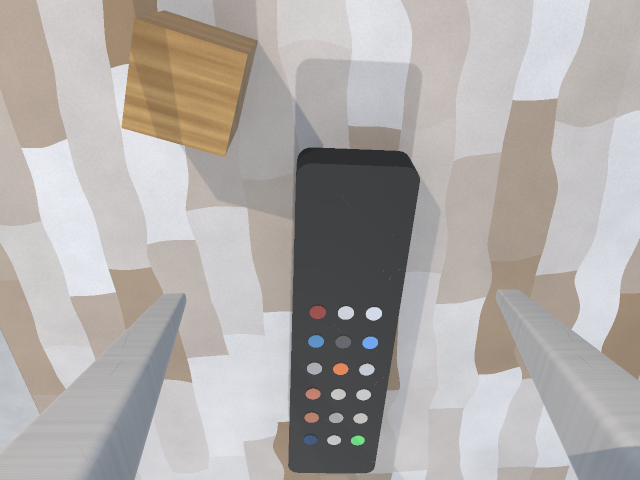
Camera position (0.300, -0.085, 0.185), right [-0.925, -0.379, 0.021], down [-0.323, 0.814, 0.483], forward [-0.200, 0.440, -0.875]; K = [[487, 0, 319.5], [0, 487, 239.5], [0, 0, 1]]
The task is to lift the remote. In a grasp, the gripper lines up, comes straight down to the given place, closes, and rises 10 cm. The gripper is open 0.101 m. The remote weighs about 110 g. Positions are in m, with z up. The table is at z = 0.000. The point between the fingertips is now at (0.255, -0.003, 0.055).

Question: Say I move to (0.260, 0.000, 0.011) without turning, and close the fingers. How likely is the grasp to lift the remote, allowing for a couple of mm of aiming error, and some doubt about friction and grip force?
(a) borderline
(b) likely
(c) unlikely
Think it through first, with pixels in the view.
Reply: Open fingertips: (196, 236) and (445, 234)
Their height above the table: 0.011 m
Way in: clear.
The fingers overlap it by 0.008 m from their tips.
Width at the pads: 0.045 m
Once gripped, the pads press on it head-on.
Weight: about 110 g
Center of mass: (341, 335), 0.054 m horizontally from the middle of where it's gripped
The pads can hold that.
Answer: b

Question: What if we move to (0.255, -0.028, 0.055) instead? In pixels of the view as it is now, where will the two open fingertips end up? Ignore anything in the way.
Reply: (207, 234) and (540, 231)

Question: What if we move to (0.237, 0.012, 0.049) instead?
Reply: (230, 336) and (511, 332)

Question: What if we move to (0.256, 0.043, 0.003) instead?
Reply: (184, 306) and (403, 304)

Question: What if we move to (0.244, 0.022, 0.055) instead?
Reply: (198, 363) and (484, 359)

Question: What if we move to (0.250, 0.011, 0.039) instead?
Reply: (199, 304) and (472, 301)

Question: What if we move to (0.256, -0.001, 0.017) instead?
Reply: (204, 244) and (460, 241)

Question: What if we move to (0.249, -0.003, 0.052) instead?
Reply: (206, 297) and (508, 294)
